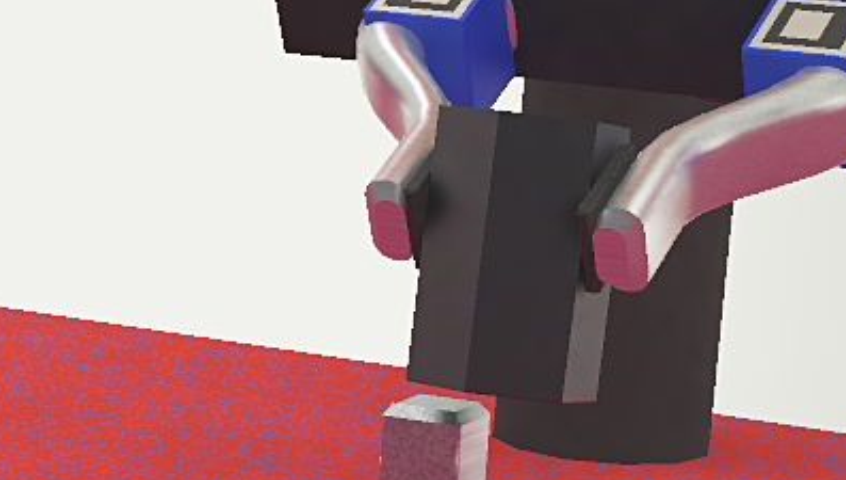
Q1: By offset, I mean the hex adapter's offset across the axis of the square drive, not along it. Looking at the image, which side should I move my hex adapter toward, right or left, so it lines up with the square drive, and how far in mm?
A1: Left, 9.2 mm
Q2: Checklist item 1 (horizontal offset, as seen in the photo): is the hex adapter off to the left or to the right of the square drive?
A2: Right
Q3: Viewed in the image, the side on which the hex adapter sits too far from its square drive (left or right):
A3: Right
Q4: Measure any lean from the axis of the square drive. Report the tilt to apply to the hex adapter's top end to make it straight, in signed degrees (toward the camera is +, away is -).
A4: +7°
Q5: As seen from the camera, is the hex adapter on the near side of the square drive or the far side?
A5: near
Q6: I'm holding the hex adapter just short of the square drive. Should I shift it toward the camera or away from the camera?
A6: I should shift it away from the camera.
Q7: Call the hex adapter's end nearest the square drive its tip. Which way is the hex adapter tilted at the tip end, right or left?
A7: Left
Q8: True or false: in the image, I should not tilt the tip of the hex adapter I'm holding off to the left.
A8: True
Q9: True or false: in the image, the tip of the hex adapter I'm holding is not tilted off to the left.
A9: False
